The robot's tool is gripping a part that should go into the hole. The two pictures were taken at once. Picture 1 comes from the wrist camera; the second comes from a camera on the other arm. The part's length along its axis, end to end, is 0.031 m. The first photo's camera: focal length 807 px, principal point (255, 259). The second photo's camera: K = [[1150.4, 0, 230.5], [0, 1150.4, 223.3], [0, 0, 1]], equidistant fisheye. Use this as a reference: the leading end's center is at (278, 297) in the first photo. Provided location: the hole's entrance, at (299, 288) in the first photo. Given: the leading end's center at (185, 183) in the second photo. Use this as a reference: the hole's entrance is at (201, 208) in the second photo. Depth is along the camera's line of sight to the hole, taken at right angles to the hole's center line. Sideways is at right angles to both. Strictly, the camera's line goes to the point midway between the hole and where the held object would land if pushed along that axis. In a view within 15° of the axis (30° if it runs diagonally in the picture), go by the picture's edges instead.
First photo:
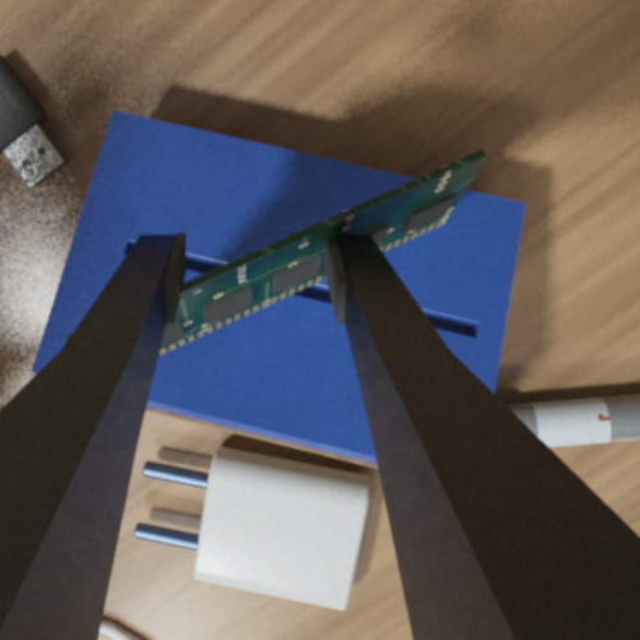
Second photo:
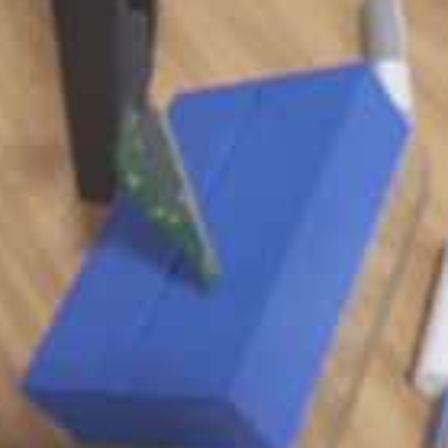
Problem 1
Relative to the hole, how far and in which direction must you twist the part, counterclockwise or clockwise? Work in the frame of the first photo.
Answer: Twist it 39° clockwise.

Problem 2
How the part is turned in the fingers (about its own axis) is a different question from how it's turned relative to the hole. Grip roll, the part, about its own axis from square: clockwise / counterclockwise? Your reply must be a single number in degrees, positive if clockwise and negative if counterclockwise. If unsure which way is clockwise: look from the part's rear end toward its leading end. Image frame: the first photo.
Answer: -26

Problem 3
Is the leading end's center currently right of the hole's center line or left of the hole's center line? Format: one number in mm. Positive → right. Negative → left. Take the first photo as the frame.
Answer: -5.1

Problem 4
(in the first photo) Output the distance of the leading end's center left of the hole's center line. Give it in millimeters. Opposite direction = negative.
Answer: 5.1

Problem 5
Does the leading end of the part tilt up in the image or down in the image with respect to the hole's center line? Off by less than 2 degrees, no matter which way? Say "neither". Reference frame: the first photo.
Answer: Down

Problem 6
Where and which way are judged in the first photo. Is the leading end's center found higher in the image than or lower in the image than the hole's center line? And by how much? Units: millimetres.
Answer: 4.8 mm lower

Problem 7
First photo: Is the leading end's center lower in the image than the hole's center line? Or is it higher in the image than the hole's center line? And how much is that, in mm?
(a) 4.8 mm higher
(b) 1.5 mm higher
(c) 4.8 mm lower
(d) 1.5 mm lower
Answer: c
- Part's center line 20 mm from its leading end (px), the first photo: (282, 264)
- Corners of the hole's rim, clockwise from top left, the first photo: (129, 240), (477, 322), (475, 337), (125, 254)
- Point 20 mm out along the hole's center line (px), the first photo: (305, 264)
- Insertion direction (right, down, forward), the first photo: [0.00, 0.26, 0.97]
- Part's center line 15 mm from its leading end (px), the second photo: (145, 138)
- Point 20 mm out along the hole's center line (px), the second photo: (155, 151)
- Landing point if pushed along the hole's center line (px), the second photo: (214, 219)
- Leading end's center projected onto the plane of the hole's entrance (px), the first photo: (276, 309)

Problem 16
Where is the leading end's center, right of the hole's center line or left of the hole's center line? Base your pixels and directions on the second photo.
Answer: Right

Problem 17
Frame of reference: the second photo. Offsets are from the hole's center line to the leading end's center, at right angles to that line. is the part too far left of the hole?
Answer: no

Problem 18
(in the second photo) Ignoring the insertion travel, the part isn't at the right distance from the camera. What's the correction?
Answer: Move it farther from the camera.
